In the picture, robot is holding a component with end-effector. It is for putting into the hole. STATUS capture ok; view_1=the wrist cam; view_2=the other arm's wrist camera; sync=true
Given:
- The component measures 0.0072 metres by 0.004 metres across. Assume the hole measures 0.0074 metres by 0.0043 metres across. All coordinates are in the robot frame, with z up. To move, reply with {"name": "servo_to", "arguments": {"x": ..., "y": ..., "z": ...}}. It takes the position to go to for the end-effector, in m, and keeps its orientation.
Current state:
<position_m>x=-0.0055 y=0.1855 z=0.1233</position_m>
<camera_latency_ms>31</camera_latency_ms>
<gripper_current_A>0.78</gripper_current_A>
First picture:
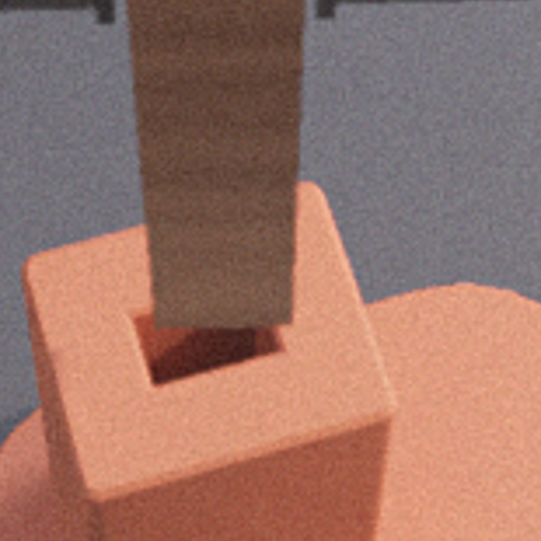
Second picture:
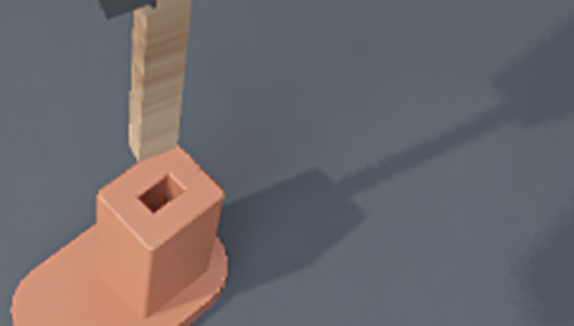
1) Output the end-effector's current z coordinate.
0.1233
